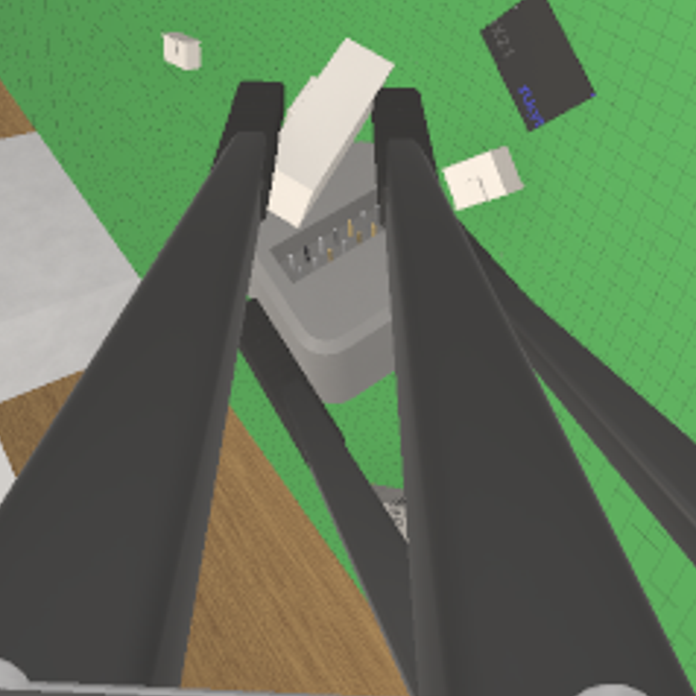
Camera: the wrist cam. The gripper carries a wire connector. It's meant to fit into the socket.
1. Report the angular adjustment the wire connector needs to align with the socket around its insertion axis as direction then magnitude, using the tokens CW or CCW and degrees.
CW 29.4

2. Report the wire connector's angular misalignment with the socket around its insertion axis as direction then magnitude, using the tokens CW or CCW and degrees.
CCW 29.4

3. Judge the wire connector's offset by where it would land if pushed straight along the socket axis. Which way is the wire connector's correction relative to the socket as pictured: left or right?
Right

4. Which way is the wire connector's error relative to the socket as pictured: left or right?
Left

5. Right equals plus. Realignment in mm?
3.6 mm

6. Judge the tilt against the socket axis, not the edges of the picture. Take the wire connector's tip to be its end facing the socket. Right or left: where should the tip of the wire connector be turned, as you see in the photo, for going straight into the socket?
right

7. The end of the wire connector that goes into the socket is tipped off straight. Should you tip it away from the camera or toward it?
toward

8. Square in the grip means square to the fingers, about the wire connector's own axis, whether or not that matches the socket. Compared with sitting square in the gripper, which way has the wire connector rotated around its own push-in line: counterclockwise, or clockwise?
It has rotated clockwise, by 26.6 degrees.

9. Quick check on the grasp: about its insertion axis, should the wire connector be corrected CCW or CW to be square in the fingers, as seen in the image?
CCW

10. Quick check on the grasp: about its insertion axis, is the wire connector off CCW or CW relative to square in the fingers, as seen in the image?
CW
